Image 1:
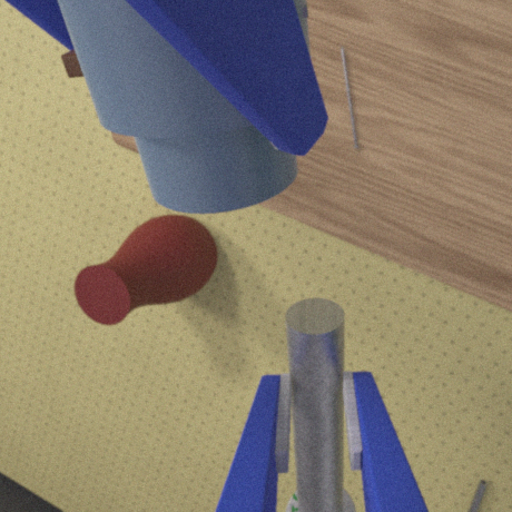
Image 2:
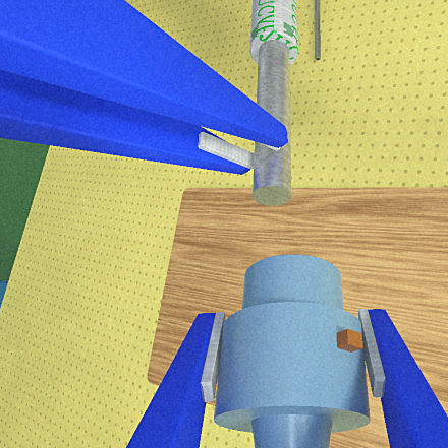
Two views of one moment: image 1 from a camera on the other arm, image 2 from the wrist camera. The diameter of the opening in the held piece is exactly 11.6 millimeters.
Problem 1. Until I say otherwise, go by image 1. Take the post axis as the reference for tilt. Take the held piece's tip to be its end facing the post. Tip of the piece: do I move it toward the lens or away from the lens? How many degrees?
Toward the lens, 4°

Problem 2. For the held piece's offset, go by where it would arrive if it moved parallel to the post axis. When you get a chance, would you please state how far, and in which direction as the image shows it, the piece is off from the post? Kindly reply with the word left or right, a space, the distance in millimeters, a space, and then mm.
left 13.1 mm

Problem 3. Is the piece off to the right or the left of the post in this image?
The left

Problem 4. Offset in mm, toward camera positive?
2.5 mm

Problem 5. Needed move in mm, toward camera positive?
-2.5 mm

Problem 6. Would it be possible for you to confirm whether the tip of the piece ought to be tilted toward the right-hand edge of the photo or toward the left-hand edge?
It ought to be tilted toward the left-hand edge.

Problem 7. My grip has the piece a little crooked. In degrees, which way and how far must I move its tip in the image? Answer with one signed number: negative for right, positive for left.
4°
